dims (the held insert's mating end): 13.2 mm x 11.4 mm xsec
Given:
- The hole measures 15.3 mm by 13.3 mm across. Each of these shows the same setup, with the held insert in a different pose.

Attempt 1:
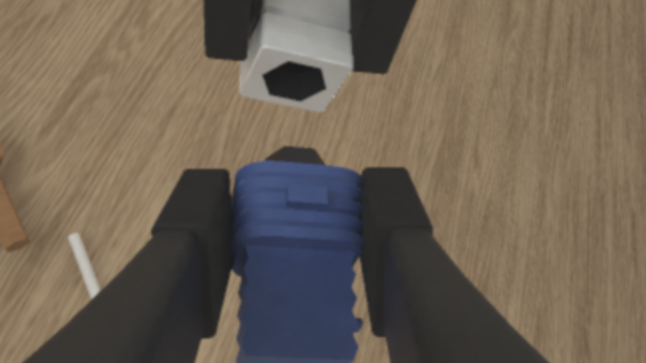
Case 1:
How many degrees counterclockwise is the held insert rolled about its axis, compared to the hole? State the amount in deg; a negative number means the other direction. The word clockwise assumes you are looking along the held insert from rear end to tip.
+11
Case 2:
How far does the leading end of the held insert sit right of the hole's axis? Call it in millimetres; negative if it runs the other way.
+0.2

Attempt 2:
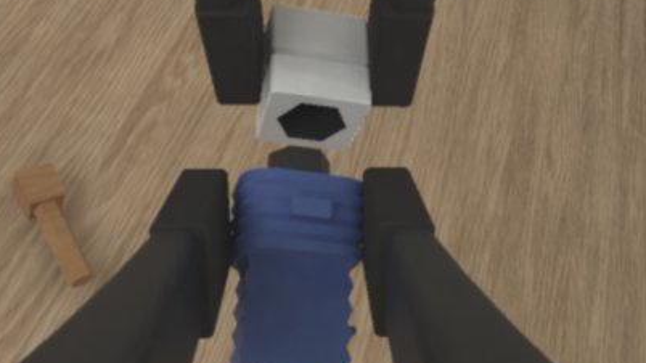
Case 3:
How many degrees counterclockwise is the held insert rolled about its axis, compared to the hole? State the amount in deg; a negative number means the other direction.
0
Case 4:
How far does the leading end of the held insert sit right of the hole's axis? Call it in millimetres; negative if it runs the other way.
-2.6

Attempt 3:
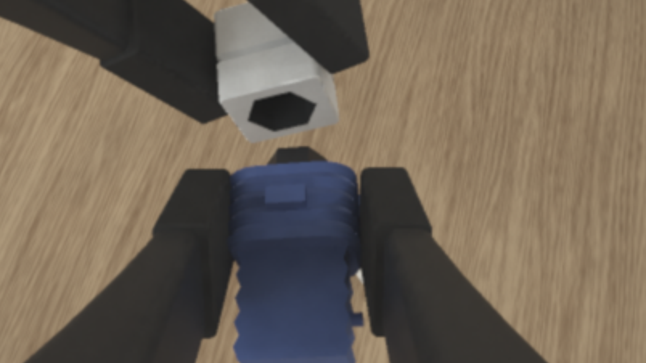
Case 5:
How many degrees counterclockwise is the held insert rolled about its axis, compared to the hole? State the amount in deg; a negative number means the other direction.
-8
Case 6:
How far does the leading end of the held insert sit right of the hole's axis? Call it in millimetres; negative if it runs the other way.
+2.1

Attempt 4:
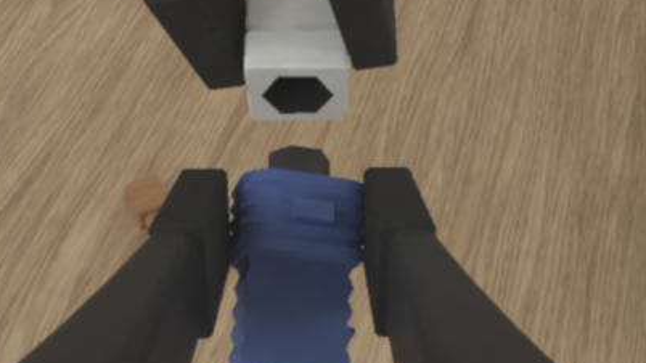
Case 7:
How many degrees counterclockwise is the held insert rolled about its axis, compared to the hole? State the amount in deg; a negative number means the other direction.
-16
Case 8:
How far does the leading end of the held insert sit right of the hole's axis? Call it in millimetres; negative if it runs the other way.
+0.5

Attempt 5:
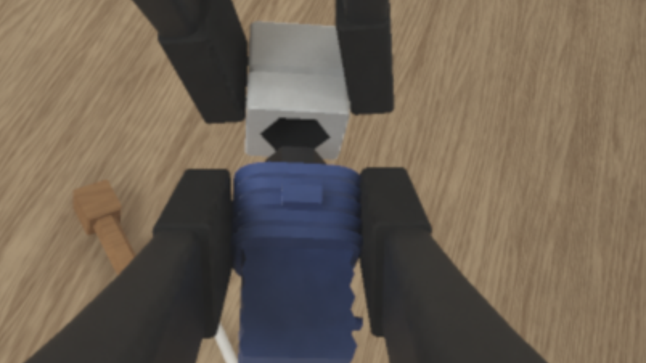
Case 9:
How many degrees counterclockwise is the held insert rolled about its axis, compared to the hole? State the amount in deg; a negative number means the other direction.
0
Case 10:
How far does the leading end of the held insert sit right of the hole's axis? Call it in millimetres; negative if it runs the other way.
+0.1

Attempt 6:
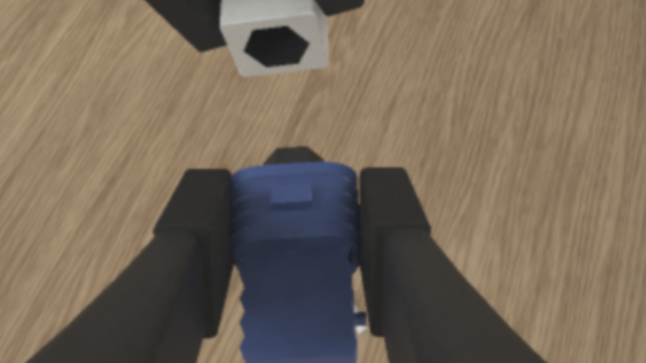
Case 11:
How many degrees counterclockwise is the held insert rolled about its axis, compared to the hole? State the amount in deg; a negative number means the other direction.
-7
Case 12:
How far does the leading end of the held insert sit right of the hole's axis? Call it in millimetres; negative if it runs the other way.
+4.0

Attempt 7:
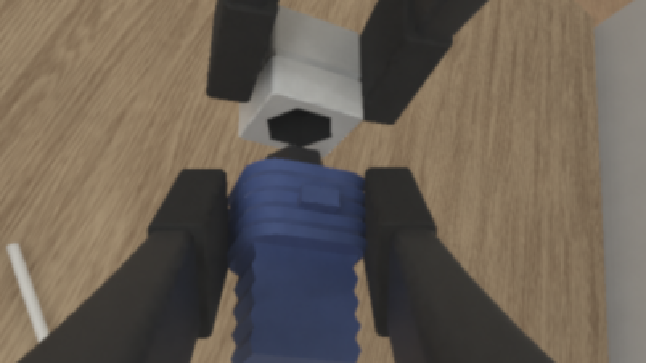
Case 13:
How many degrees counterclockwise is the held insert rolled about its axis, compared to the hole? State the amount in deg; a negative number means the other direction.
+7
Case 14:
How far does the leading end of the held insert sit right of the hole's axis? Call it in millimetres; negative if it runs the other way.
-0.9

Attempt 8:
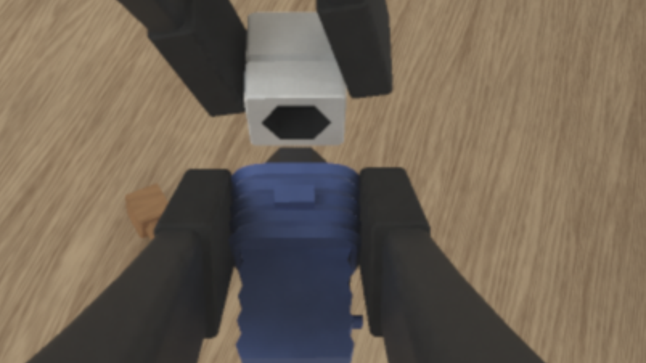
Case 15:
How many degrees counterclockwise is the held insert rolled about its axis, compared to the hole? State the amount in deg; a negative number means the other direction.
0
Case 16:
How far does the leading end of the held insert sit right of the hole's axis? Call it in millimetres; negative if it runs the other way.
0.0
